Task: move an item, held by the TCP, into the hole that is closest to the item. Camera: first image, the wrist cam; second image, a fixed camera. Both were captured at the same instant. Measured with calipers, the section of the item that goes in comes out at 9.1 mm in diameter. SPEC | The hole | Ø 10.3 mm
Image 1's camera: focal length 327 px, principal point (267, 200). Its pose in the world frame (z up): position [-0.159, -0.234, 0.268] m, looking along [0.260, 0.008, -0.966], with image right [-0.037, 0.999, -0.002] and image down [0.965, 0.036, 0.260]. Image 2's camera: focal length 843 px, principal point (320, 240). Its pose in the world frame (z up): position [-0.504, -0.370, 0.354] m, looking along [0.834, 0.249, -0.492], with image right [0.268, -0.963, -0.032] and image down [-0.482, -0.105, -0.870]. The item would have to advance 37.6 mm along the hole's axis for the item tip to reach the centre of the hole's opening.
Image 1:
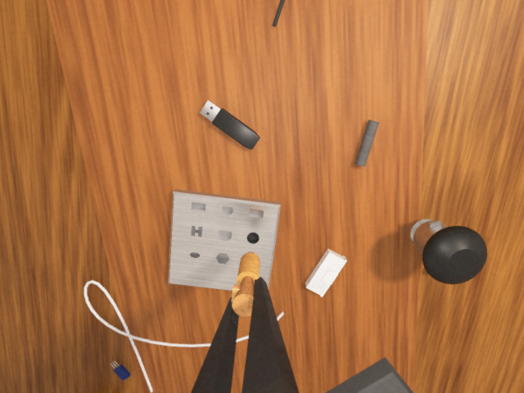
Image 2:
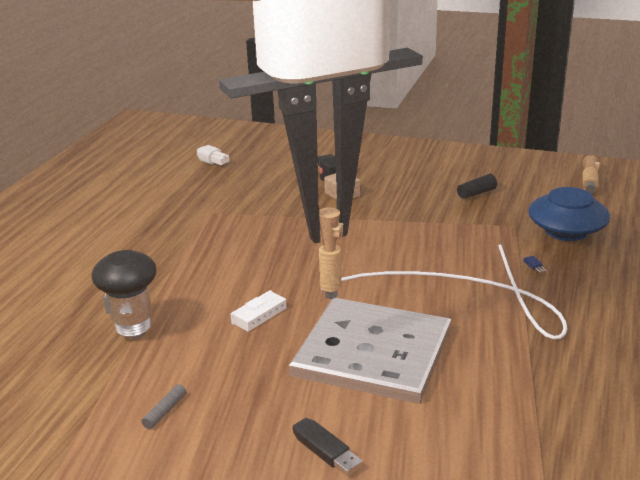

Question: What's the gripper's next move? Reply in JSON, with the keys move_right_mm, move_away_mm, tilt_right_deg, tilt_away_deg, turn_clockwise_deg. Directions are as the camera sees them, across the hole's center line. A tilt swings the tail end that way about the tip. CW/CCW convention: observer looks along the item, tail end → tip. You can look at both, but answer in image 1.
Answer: {"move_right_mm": 0.0, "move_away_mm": 0.0, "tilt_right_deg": 0, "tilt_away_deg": 0, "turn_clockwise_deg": 0}

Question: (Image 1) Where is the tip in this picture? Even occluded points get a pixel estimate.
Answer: (250, 257)

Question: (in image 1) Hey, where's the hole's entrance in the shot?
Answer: (253, 238)

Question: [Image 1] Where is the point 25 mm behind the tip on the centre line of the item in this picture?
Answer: (248, 273)

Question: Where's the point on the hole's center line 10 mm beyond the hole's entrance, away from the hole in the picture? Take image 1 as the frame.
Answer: (252, 242)

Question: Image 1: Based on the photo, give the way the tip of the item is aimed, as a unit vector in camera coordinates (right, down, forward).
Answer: [0.00, -0.26, 0.97]

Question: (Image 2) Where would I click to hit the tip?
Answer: (331, 295)

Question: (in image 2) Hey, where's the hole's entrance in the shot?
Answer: (332, 341)

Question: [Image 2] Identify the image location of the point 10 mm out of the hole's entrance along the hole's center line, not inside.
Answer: (332, 329)

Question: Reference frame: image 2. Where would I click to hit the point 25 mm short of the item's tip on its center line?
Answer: (330, 262)

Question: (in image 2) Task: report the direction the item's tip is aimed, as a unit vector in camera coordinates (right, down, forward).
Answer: [0.03, 0.87, 0.49]

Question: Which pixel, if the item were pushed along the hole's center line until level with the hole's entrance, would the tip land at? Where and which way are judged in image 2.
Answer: (332, 341)

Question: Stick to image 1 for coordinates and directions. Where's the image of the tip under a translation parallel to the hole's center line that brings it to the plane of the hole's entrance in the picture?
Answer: (253, 238)
